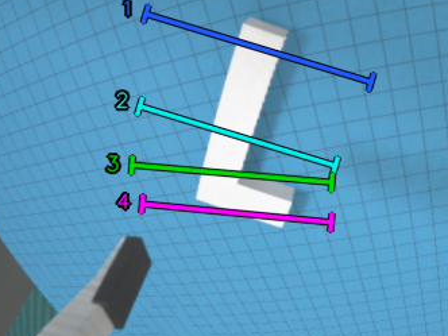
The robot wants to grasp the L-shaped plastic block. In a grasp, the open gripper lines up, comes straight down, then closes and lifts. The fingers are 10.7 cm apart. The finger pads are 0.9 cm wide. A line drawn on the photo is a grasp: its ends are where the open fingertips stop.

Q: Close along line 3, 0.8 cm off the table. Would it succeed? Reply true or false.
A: true
